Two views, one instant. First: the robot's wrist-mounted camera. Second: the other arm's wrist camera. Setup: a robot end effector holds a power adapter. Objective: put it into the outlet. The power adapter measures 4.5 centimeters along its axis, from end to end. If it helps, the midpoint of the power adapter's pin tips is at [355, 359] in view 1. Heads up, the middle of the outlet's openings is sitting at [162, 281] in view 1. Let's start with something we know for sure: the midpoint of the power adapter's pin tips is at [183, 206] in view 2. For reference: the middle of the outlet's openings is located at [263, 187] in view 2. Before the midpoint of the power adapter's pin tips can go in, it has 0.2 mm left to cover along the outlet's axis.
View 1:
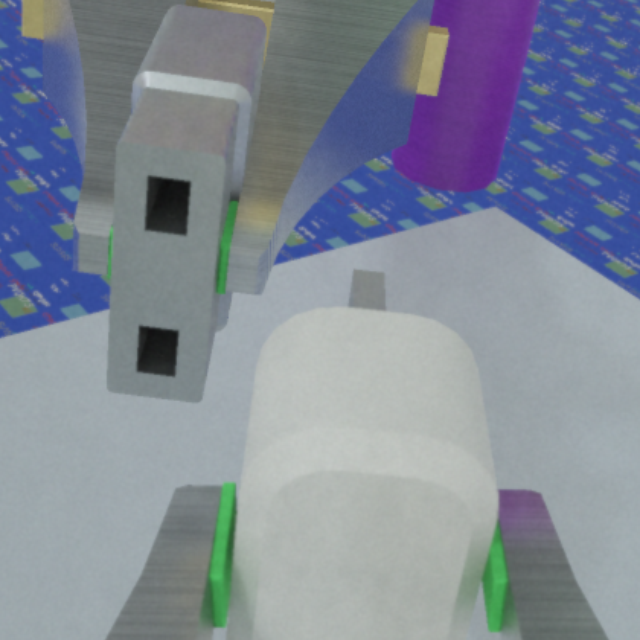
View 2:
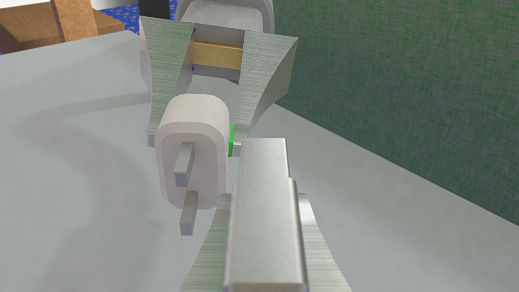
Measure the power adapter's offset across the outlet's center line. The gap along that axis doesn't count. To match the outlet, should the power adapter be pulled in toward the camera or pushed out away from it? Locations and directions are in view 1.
Pulled in
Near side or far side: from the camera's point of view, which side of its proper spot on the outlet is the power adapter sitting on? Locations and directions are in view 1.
Far side
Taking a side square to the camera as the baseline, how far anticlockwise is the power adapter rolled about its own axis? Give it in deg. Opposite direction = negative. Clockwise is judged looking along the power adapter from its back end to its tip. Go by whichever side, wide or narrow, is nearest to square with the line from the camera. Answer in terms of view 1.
-7
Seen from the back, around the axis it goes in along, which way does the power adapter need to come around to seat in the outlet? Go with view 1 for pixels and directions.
Clockwise
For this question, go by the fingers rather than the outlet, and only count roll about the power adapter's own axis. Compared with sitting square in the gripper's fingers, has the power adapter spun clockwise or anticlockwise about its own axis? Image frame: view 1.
clockwise
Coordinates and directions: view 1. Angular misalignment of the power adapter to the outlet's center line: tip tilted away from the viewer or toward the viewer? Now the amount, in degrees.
0°
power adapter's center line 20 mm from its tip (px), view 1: [354, 452]
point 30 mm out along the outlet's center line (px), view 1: [121, 420]
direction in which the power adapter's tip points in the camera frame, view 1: [0.02, -0.54, 0.84]
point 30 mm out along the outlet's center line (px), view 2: [262, 137]
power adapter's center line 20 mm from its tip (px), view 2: [191, 170]
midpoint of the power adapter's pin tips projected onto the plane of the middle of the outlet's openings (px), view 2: [183, 206]
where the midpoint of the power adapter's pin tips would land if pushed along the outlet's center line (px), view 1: [355, 358]
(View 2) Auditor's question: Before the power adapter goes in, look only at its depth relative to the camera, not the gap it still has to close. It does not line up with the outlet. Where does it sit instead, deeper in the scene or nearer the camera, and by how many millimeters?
Deeper in the scene, 11.7 mm
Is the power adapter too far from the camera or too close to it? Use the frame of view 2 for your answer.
Too far from the camera, by 11.7 mm.
